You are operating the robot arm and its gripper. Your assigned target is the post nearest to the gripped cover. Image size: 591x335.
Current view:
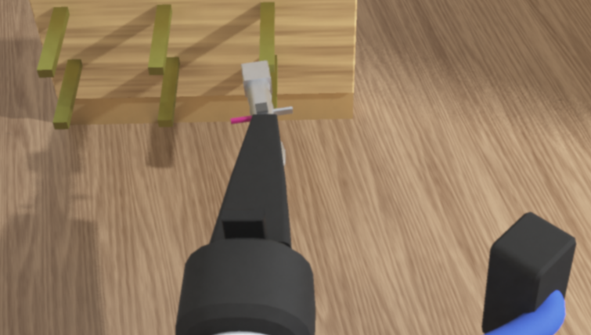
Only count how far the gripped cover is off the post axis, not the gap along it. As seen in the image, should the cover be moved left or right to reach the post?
Right
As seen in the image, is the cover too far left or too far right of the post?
Too far left
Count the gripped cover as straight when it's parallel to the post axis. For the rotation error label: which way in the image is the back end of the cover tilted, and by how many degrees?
Right, 7°
